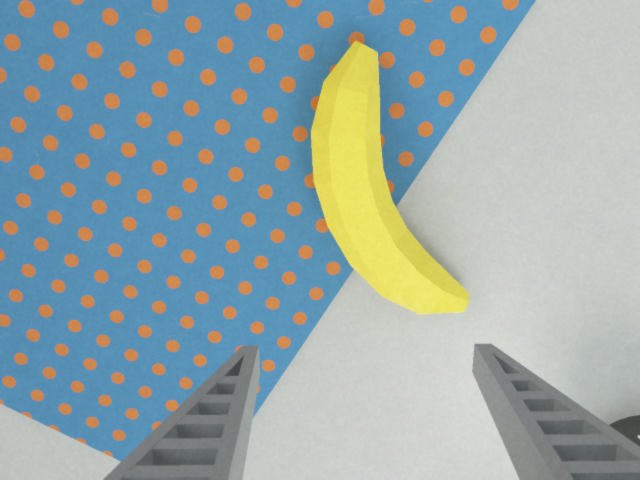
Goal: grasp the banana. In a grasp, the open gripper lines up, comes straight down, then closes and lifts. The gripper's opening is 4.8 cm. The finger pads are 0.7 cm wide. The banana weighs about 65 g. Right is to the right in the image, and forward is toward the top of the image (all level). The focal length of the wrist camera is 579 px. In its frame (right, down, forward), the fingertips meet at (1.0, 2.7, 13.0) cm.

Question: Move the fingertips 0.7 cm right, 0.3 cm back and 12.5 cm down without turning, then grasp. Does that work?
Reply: No

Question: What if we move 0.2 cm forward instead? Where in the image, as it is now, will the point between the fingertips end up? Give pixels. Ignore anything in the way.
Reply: (366, 350)

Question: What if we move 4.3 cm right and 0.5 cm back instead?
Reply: (556, 378)

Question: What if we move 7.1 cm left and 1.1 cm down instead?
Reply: (68, 337)
